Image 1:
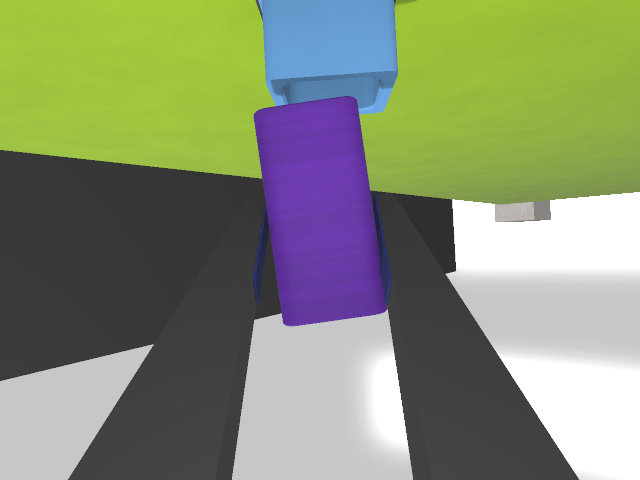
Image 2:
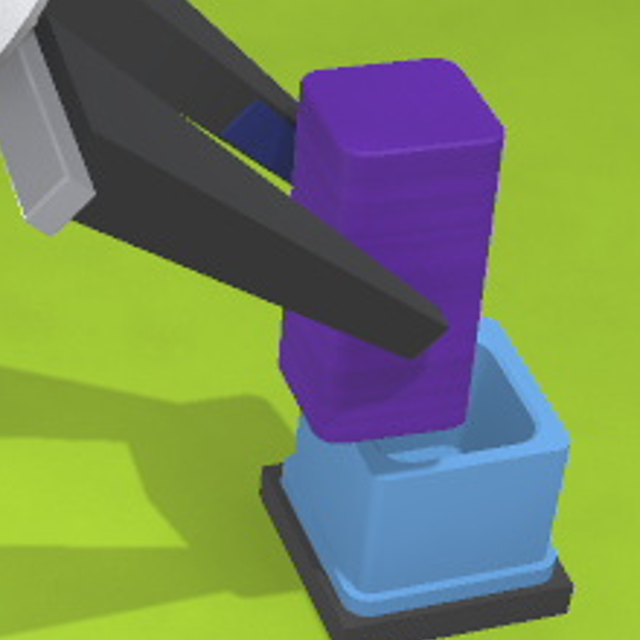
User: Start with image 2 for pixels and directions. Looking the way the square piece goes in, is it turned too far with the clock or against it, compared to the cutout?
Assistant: With it
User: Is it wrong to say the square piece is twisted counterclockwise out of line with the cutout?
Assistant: Yes
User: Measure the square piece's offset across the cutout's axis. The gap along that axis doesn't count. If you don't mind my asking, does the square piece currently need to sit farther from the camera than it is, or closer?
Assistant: farther
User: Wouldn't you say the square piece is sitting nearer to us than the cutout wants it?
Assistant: Yes
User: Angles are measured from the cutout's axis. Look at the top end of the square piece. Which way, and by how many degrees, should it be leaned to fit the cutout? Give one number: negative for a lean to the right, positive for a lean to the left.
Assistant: -2°
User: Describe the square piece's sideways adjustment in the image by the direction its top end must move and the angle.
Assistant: Right, 2°
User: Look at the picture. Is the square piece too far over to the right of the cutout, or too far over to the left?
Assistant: left
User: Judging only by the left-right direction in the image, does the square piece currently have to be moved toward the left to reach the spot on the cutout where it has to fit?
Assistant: No
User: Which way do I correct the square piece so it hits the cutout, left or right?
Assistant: right
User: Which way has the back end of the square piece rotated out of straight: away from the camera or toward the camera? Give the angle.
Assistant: Away from the camera, 5°
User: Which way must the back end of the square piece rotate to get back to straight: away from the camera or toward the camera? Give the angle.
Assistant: Toward the camera, 5°
